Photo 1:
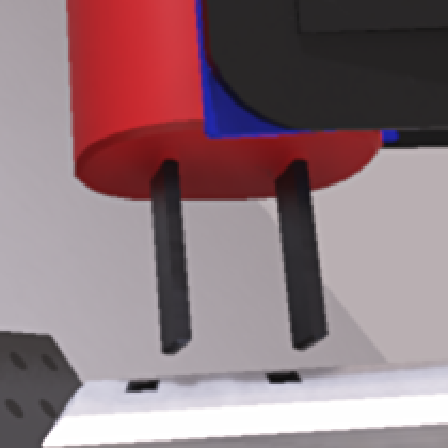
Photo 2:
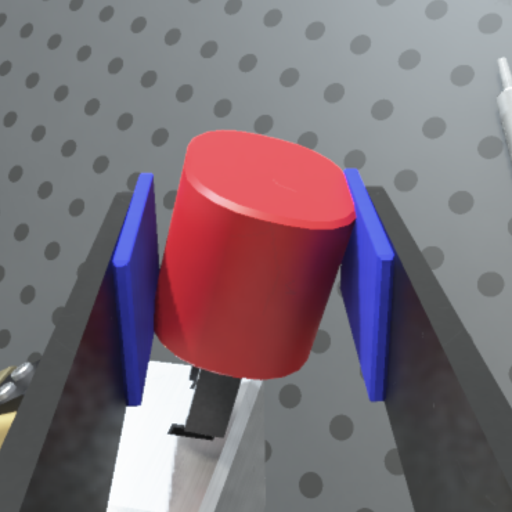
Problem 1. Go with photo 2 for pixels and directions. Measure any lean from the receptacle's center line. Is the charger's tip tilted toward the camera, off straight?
No.
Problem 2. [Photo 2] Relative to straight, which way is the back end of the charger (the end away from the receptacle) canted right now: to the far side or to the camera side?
Camera side
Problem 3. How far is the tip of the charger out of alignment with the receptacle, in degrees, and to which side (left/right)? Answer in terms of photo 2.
14.9 degrees, left
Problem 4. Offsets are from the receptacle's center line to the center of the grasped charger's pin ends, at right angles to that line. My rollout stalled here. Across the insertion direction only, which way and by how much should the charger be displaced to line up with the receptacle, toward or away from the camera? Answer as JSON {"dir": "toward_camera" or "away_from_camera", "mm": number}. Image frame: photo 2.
{"dir": "away_from_camera", "mm": 3.3}
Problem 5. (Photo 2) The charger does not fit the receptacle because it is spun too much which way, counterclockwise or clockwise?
counterclockwise
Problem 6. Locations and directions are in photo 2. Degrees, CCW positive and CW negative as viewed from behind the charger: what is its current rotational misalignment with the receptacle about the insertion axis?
13.9°
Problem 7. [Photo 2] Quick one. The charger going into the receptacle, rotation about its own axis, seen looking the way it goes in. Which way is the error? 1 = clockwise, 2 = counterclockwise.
2
